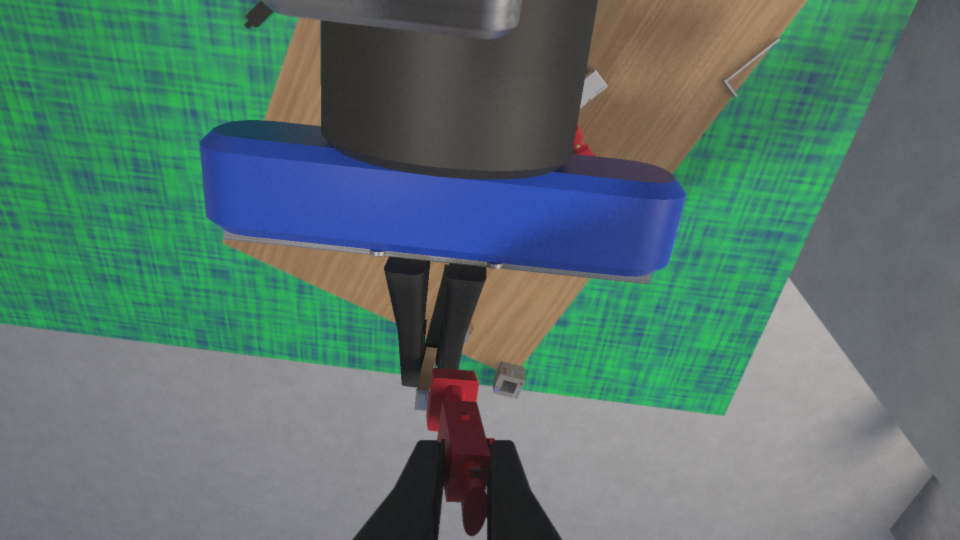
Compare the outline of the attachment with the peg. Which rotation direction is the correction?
Counterclockwise
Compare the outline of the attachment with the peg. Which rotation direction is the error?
Clockwise
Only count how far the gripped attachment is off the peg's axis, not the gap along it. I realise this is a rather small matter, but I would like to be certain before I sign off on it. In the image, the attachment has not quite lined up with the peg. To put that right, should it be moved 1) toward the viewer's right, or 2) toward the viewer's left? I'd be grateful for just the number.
2
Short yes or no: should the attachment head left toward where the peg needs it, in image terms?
Yes
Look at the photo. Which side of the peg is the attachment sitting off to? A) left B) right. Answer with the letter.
B
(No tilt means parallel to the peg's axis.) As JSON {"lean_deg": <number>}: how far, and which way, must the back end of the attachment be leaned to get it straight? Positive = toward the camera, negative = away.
{"lean_deg": -7}
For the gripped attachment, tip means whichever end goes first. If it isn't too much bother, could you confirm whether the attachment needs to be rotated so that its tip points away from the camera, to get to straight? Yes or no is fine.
No
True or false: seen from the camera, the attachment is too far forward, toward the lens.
True
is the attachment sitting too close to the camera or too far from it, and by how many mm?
too close to the camera, 5.1 mm
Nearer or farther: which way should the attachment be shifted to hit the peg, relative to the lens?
Farther
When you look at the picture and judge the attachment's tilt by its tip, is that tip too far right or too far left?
The tip is too far left.
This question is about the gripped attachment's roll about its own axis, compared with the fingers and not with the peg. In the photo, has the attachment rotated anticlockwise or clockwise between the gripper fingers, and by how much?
It has rotated 8° clockwise between the fingers.
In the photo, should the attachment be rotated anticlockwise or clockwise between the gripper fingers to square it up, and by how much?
It should be rotated 8° anticlockwise between the fingers.
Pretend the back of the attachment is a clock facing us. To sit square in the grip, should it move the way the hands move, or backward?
It should move backward, 8°.
